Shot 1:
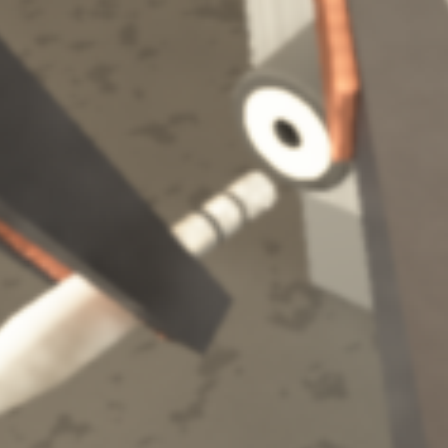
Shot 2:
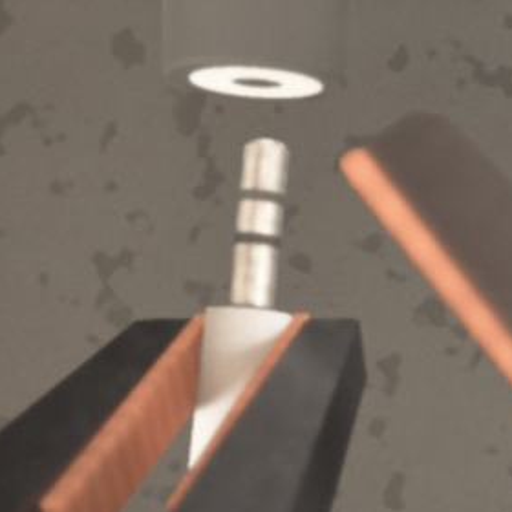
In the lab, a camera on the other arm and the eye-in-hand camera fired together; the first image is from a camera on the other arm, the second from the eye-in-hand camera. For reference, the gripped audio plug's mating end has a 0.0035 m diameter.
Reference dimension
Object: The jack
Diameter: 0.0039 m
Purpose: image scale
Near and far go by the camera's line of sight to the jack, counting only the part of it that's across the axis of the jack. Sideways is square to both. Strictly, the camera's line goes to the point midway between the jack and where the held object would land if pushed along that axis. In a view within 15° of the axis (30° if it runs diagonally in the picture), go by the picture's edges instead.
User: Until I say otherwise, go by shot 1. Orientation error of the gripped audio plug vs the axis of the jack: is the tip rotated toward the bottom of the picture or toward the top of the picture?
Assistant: down

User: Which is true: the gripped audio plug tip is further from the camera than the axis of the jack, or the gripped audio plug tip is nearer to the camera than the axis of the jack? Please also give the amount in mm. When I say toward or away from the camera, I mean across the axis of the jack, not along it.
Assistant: further, 2.8 mm

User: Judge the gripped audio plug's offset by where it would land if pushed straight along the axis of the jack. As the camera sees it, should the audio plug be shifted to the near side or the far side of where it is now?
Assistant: the near side
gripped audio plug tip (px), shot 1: (264, 186)
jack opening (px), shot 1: (287, 133)
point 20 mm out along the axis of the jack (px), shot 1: (152, 255)
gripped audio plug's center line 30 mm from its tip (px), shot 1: (24, 359)
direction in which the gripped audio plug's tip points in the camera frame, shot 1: [0.68, -0.34, 0.65]
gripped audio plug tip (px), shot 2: (268, 142)
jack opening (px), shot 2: (257, 82)
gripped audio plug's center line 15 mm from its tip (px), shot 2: (248, 324)
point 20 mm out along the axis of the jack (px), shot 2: (253, 335)
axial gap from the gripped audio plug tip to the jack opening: 4.1 mm
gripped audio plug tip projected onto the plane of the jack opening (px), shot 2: (268, 92)
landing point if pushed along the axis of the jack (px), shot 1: (289, 163)
